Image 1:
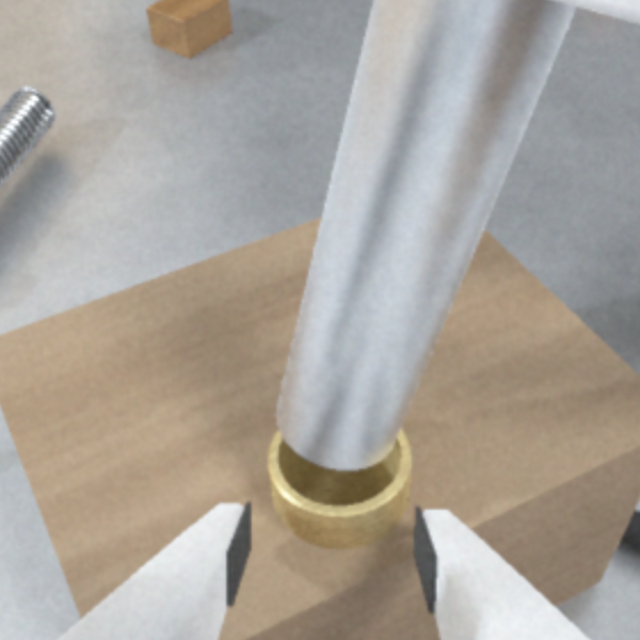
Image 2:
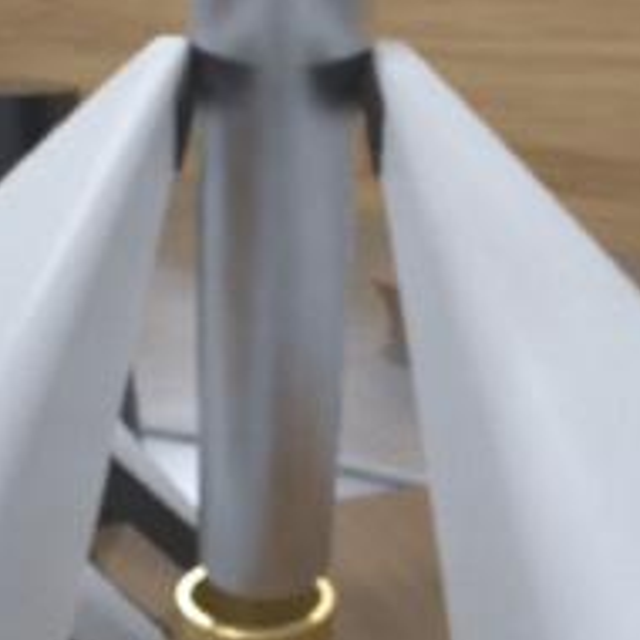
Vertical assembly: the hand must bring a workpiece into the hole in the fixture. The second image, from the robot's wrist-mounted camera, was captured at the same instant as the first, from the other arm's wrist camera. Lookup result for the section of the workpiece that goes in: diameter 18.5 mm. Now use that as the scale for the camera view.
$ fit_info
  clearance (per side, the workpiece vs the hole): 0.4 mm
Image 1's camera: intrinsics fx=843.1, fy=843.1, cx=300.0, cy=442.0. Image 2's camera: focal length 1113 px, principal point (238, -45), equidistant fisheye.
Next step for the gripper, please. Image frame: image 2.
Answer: Tilt the workpiece's upper end 13.7 degrees to the far side, pivoting on its tip. Move the workpiece 1 mm left. Then guide it straight in.
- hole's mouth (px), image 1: (339, 454)
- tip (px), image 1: (336, 421)
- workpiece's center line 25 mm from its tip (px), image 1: (378, 293)
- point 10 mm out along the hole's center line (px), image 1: (338, 413)
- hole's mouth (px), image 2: (255, 594)
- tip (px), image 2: (264, 554)
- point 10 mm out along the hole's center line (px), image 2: (257, 535)
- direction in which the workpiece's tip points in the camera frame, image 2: [-0.01, 0.98, 0.20]
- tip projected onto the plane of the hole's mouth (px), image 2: (263, 594)
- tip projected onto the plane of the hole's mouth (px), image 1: (337, 448)

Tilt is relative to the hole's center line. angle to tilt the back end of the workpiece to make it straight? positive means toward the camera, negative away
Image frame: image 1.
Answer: +2.5°

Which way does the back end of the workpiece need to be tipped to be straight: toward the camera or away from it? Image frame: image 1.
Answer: The back end needs to be tipped toward the camera.
